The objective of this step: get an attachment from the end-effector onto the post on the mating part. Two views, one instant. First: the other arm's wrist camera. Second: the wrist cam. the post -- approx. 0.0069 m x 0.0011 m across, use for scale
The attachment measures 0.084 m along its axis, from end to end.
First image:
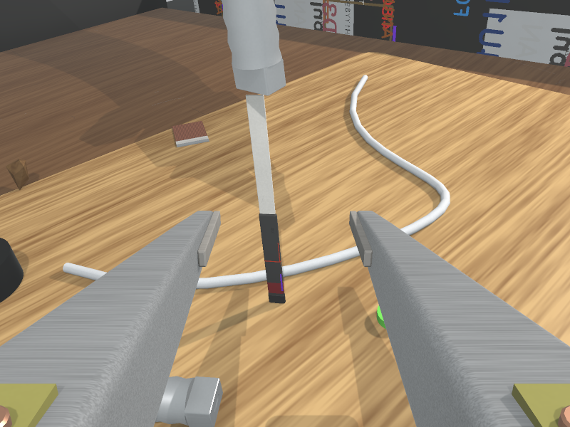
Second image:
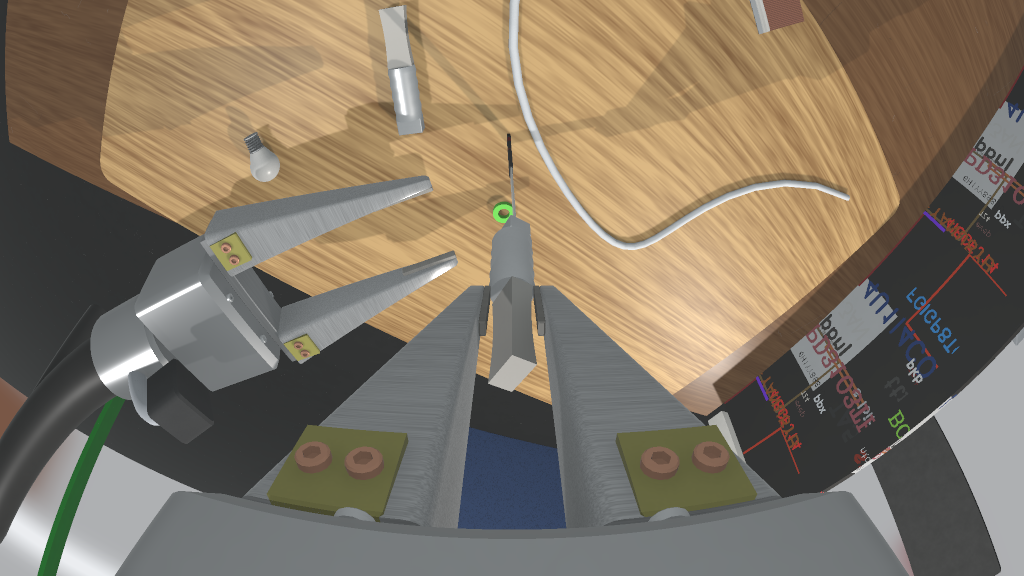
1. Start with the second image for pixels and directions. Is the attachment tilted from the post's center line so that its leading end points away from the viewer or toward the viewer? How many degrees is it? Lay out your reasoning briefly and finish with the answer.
If it were straight, the attachment would be seen about 33° from end-on
It's seen about 31° from end-on
Its tail end leans 33 - 31 = 2° toward the viewer, so its leading end points away from the viewer
Answer: Away, 2°
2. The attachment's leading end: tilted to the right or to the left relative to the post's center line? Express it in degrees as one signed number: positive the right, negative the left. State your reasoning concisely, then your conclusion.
Leading end at (511, 232)
50 mm back along its center line: (511, 303)
If it were straight, that would be at (516, 307)
The difference has a component of 4.1 px to the left
At about 2.75 px/mm, that's 4.1 / 2.75 = 1.5 mm
Its tail end leans asin(1.5 / 50) = 2° that way, so its leading end points to the right
Answer: 2
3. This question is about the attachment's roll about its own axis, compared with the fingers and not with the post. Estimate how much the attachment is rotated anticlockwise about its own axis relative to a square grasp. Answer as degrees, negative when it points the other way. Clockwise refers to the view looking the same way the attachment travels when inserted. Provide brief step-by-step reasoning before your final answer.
Across its leading end, its midline runs from (502, 227) to (521, 237)
Square in the fingers, that would run from (500, 232) to (523, 232)
So it's rolled about 30° clockwise
Answer: -30
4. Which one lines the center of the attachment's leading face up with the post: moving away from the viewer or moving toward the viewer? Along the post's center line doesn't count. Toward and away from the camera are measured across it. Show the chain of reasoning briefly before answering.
The second image: leading end at (511, 232), post at (514, 222)
The first image: leading end at (261, 87), post at (254, 94)
Let g be the gap along the axis, d the offset away from the second image's camera, and s the offset to the right in the second image
s ≈ -1.6 mm
In the second image it looks 4.4 mm out along the axis: 0.53 g + 0.85 d + 0.01 s = 4.4
In the first image it looks 2.4 mm out along the axis: 0.93 g - 0.08 d + 0.35 s = 2.4
Solving: g = 3.4 mm, d = 3.0 mm
Answer: Toward
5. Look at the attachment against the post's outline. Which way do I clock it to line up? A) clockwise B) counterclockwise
B
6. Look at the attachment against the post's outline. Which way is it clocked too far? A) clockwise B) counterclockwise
A
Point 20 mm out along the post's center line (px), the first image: (248, 39)
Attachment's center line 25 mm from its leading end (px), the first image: (249, 15)
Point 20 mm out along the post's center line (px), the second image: (516, 247)
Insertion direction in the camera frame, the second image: [-0.03, -0.65, 0.76]
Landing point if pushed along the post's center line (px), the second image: (511, 228)
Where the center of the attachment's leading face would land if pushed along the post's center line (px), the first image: (261, 96)
